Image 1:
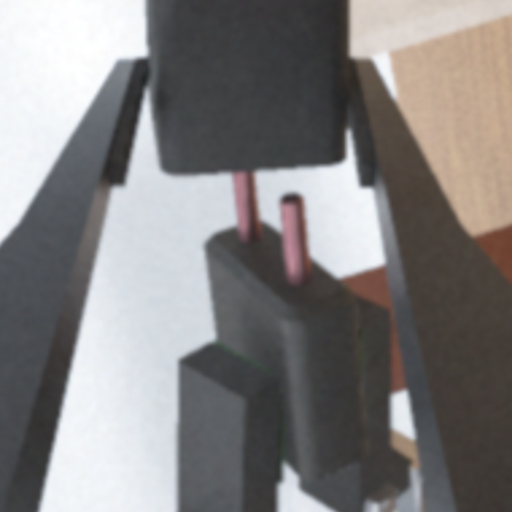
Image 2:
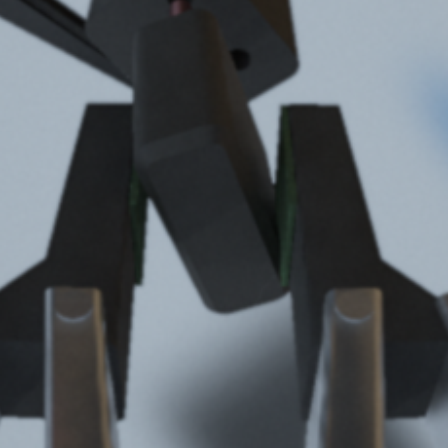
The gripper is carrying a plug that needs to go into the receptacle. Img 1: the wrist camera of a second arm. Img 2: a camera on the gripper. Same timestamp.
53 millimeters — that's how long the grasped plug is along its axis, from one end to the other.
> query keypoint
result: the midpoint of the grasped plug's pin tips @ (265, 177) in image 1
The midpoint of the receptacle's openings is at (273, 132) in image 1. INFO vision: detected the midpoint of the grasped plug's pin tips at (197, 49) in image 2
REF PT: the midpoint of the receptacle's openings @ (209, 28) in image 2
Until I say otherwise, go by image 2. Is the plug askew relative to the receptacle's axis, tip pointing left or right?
Left
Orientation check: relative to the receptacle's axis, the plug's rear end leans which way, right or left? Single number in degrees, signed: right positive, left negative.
4
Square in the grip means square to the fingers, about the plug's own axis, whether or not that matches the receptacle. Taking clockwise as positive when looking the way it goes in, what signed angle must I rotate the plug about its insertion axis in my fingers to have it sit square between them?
19°
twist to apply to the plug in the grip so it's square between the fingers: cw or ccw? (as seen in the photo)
cw
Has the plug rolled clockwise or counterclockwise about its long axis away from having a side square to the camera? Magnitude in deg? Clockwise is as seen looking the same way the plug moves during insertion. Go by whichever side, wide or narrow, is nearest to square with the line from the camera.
Counterclockwise, 13 deg
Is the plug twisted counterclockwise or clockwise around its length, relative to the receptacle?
Clockwise
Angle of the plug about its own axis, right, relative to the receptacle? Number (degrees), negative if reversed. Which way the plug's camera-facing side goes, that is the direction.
19
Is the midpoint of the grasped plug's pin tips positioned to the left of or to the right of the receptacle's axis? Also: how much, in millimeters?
Left, 2 mm
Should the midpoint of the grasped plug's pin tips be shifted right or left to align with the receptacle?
Right
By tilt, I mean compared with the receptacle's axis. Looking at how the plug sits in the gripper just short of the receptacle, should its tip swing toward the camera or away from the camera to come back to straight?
Its tip should swing 3° toward the camera.
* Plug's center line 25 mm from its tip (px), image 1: (278, 300)
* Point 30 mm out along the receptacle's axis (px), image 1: (274, 283)
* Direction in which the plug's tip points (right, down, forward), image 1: [-0.11, -0.93, -0.36]
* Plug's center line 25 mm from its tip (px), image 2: (206, 125)
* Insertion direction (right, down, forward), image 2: [-0.01, -0.65, 0.76]
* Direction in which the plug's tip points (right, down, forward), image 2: [-0.08, -0.61, 0.79]
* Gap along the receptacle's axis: 8 mm
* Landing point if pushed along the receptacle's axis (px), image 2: (197, 27)
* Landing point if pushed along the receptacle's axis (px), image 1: (265, 136)
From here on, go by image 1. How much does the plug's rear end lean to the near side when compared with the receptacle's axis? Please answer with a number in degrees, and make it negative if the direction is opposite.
-1
